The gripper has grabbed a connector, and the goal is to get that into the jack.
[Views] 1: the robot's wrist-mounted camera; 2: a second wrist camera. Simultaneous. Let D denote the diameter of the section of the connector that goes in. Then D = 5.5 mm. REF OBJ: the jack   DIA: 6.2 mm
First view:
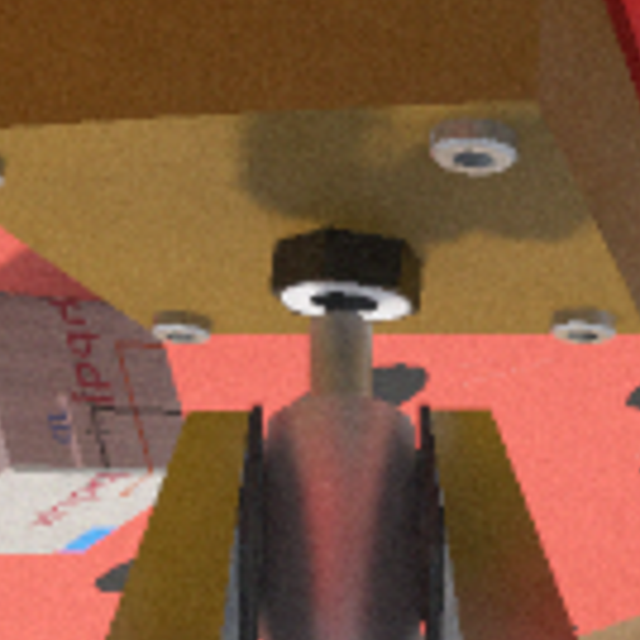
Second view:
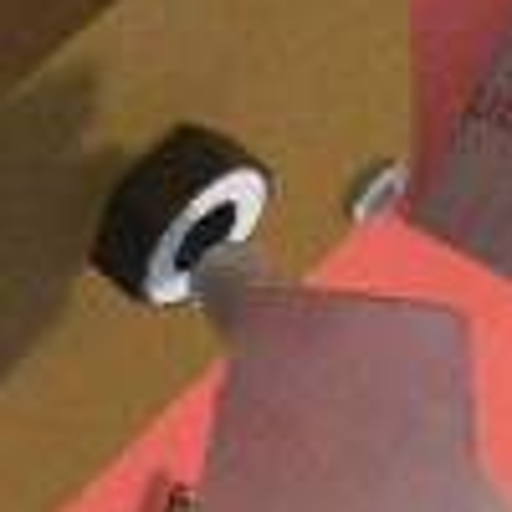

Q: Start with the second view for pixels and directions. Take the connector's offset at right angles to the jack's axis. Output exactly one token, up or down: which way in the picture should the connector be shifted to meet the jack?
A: up
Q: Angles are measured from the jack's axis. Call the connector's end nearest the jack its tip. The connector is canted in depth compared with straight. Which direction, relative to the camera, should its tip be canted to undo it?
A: Toward the camera
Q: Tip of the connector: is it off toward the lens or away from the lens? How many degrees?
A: Away from the lens, 14°
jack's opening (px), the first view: [345, 302]
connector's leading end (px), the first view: [340, 321]
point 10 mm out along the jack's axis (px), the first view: [335, 415]
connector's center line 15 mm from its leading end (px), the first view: [340, 476]
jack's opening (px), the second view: [206, 237]
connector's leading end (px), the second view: [217, 262]
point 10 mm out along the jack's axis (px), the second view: [313, 328]
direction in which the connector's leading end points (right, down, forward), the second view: [-0.56, -0.67, 0.48]
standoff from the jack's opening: 1.9 mm
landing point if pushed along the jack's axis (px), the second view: [197, 245]
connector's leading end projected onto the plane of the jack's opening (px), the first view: [341, 299]
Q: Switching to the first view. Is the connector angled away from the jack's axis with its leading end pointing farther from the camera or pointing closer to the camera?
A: farther
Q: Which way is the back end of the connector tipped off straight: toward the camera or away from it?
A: The back end is tipped toward the camera.
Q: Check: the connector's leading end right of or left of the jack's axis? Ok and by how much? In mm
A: 0.3 mm left
